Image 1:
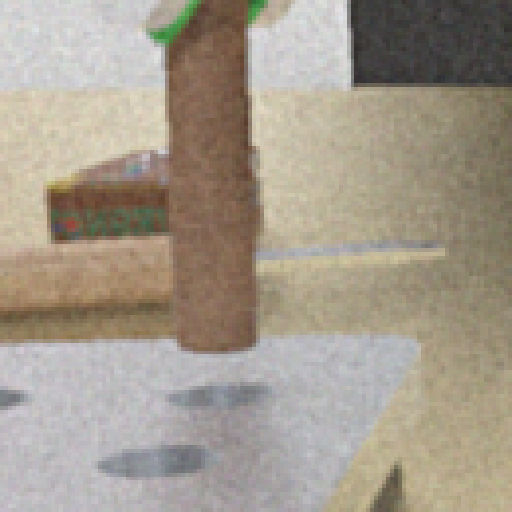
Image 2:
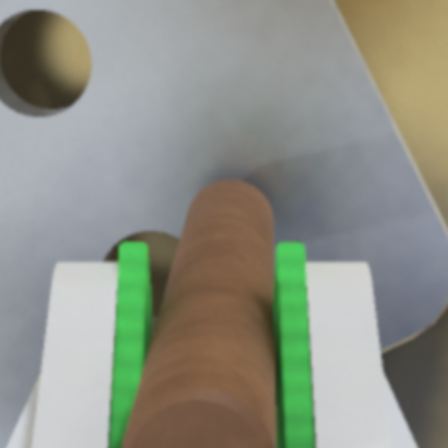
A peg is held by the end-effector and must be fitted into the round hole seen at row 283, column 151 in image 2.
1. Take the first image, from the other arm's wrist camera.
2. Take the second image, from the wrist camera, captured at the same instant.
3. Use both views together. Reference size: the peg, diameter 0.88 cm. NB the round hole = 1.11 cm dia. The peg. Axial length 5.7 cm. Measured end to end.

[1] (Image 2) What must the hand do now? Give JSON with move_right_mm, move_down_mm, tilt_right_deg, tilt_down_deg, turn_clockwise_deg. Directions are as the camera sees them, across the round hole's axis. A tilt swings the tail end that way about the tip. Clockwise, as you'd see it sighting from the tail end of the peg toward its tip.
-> {"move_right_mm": -8.3, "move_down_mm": 7.2, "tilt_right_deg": -1, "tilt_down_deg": -2, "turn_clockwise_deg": 0}
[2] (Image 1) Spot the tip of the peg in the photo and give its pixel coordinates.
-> (217,347)
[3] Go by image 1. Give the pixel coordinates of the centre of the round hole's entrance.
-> (222,395)
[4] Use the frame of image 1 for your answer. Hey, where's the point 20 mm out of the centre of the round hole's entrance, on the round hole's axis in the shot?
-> (207,195)
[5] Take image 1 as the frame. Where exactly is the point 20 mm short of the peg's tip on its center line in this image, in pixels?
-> (210,155)
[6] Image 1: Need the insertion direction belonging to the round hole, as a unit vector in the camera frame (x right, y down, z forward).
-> [0.07, 0.98, 0.16]
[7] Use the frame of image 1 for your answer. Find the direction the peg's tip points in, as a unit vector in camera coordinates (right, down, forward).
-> [0.03, 0.99, 0.16]
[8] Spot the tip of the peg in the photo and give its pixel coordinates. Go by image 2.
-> (230,221)
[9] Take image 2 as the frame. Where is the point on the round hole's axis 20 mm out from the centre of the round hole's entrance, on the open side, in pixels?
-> (124,342)
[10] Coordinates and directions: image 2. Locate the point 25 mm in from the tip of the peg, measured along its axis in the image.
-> (220,295)
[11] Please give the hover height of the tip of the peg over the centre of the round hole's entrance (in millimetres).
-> 3
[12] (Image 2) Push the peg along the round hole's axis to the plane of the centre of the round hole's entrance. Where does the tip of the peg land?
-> (231,215)
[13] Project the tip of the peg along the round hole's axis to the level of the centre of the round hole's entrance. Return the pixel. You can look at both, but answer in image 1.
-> (219,372)
